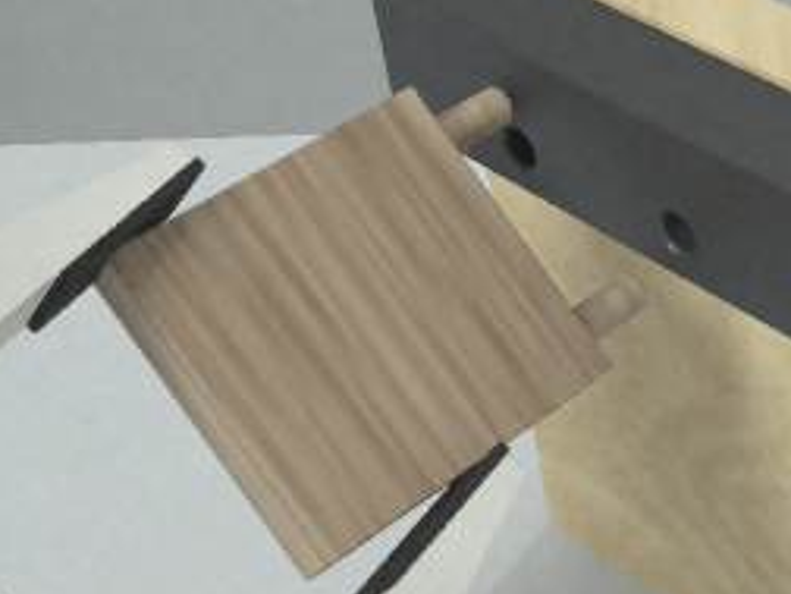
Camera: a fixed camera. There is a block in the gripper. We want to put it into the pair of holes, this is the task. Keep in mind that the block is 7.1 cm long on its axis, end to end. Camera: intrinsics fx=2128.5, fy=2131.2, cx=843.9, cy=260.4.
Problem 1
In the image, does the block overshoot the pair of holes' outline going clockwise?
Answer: Yes.
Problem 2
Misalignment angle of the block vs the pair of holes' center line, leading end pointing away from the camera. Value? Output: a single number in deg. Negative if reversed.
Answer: 0
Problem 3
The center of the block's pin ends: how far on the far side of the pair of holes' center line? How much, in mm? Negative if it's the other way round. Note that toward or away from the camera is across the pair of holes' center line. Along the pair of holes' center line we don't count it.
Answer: +6.6
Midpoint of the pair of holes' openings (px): [595, 190]
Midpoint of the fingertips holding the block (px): [335, 326]
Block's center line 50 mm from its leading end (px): [324, 349]
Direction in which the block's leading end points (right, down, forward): [0.67, -0.48, 0.57]
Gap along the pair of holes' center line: 1.1 mm
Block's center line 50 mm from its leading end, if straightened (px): [324, 349]
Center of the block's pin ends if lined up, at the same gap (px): [590, 193]
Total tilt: 0°
